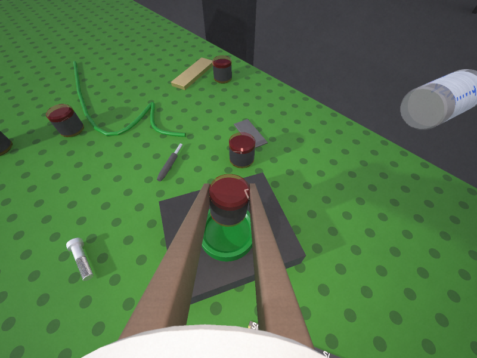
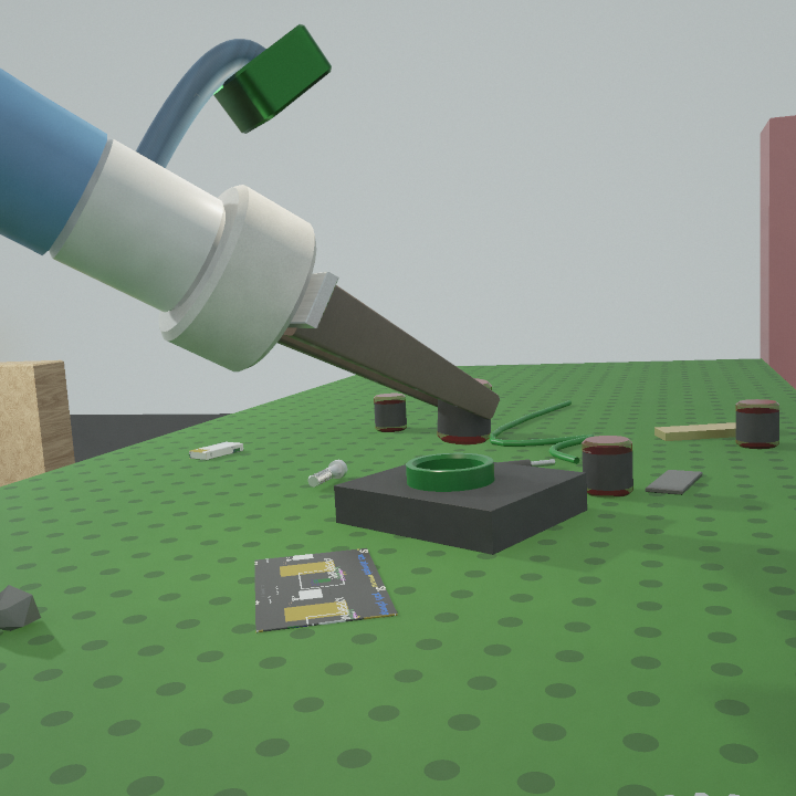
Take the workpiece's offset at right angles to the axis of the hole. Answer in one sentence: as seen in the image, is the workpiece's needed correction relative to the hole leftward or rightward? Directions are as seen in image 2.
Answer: Its needed correction is leftward.
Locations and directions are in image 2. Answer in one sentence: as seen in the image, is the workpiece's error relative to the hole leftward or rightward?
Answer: Its error is rightward.
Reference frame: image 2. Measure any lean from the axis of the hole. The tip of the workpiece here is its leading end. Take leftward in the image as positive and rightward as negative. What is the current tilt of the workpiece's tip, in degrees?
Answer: 4.0°
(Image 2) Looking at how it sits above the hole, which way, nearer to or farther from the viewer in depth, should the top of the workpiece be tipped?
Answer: Away from the viewer
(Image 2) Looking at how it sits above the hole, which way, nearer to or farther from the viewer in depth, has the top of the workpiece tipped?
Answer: Toward the viewer
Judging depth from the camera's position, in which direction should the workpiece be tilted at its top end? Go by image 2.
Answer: Away from the camera's position
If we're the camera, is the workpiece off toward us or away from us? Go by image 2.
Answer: away from us
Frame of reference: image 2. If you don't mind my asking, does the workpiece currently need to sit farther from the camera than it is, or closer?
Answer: closer
